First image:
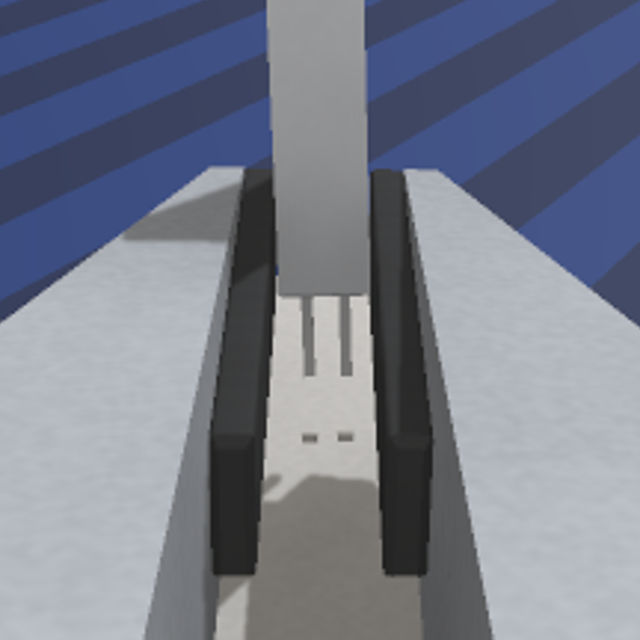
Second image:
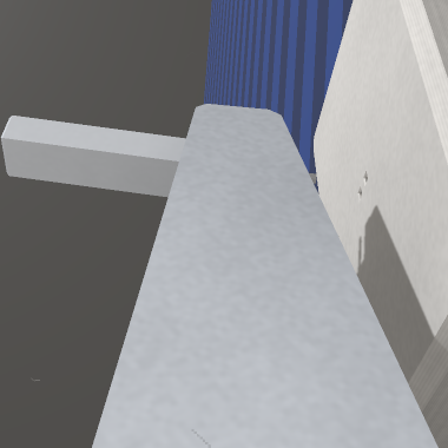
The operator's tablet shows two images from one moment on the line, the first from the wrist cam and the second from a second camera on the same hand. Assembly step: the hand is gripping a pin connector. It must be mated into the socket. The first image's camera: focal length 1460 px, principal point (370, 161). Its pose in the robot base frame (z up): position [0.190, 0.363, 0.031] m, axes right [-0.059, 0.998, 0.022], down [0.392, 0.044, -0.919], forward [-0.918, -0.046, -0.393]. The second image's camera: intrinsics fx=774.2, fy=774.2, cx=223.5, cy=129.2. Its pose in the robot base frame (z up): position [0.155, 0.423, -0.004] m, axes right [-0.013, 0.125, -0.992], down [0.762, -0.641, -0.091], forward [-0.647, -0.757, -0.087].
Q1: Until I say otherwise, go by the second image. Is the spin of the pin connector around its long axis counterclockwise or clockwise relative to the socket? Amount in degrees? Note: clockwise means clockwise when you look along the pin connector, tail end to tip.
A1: 2° clockwise

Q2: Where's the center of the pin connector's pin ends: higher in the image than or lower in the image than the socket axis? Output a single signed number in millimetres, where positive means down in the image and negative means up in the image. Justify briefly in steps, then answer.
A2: Tip at (314, 186), socket at (362, 186)
Gap along the axis ≈ 5.6 mm
Pushed straight in, it lands at (363, 190)
Its miss has a component of 4.4 px down in the image
Scale that way ≈ 9.0 px/mm
Offset = 4.4 / 9.0 = 0.5 mm
=> +0.5

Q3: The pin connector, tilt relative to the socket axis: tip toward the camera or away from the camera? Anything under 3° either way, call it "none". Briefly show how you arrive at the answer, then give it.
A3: If it were straight, the pin connector would be seen about 78° from end-on
It's seen about 84° from end-on
Its tail end leans 84 - 78 = 6° away from the camera, so its tip points toward the camera
=> toward

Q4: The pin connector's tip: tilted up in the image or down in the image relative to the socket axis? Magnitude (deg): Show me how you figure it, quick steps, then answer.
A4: Tip at (314, 186)
30 mm back along its center line: (45, 150)
If it were straight, that would be at (38, 162)
The difference has a component of 13.0 px up in the image
At about 9.19 px/mm, that's 13.0 / 9.19 = 1.4 mm
Its tail end leans asin(1.4 / 30) = 3° that way, so its tip points down in the image
=> 3° down
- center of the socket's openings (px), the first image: (327, 436)
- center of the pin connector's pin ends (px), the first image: (328, 373)
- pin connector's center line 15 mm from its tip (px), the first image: (321, 166)
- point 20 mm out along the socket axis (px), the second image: (184, 170)
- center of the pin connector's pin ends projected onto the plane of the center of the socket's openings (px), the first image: (327, 442)
